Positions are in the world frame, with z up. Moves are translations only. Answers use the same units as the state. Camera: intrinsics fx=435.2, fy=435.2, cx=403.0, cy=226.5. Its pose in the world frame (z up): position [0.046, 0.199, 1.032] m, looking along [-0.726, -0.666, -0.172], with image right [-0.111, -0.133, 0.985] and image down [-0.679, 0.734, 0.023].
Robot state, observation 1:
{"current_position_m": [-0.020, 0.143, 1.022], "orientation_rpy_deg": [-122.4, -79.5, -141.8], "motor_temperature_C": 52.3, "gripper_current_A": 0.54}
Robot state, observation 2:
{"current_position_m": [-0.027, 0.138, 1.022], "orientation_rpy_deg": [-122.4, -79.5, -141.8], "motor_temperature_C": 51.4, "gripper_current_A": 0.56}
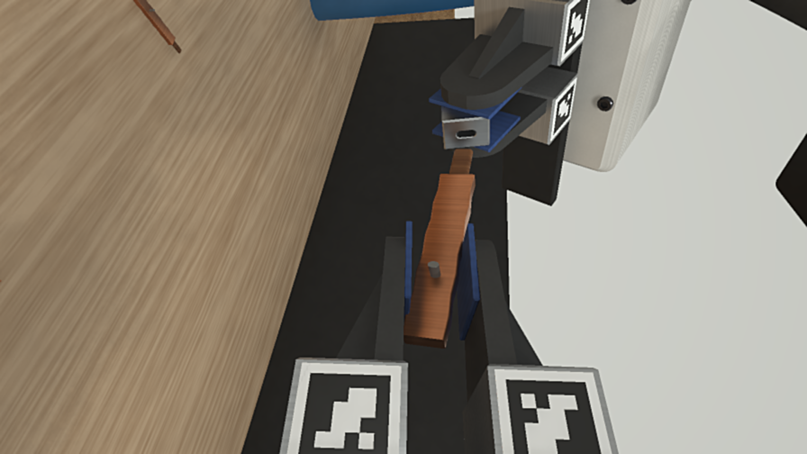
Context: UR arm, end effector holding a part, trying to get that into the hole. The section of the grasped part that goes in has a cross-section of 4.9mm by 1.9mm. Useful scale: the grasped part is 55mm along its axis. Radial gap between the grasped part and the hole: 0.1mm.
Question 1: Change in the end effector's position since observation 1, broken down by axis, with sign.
[-0.007, -0.005, 0.000]
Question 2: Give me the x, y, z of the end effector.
[-0.027, 0.138, 1.022]
